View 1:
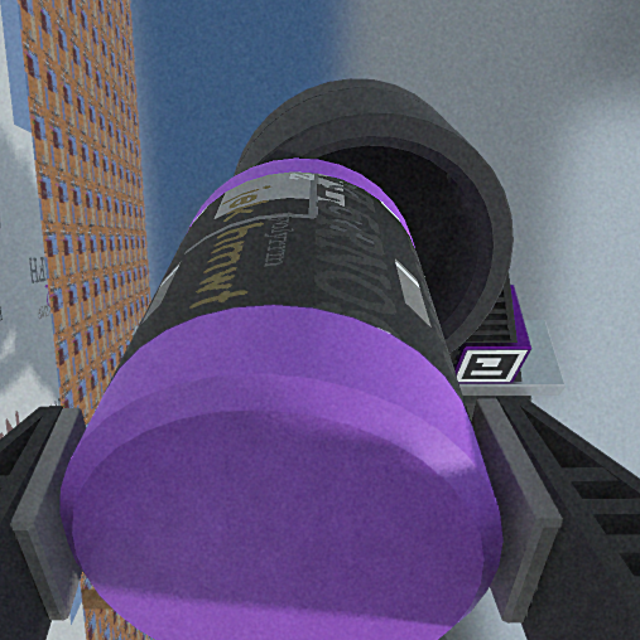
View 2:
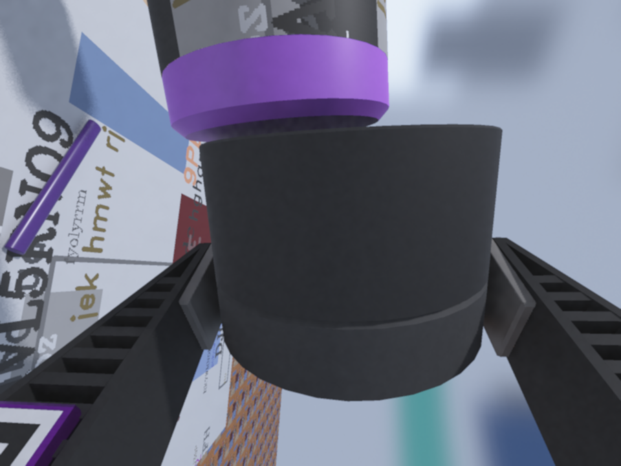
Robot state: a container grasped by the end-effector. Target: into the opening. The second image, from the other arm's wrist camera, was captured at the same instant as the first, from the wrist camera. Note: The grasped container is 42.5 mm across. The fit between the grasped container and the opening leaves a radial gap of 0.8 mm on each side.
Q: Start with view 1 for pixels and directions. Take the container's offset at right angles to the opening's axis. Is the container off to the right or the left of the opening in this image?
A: The left

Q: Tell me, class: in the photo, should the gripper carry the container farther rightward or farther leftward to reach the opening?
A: It should carry it farther rightward.

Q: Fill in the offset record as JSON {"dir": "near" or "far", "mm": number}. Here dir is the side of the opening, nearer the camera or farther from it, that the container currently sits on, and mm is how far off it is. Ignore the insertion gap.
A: {"dir": "near", "mm": 3}

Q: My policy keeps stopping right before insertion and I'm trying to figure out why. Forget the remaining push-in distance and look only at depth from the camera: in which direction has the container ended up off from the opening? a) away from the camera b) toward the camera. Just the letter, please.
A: b

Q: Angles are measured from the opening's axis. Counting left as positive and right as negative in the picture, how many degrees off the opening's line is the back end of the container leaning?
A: 3°

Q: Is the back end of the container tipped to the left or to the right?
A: left

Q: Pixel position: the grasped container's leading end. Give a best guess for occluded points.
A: [295, 272]

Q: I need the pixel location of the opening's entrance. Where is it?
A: [359, 269]

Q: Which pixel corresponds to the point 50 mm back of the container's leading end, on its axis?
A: [279, 452]

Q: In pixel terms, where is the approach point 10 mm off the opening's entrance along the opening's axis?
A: [364, 293]

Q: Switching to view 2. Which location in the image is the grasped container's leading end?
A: [283, 131]

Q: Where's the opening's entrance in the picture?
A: [342, 141]

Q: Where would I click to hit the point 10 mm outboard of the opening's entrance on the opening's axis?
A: [341, 87]

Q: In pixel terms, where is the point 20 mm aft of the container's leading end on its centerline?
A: [272, 22]

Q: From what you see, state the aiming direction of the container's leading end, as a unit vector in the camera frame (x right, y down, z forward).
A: [0.09, 0.97, 0.23]

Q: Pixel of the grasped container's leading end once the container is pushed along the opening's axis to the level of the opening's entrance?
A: [284, 144]

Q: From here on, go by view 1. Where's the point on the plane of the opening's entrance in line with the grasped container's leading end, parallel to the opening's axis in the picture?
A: [295, 266]
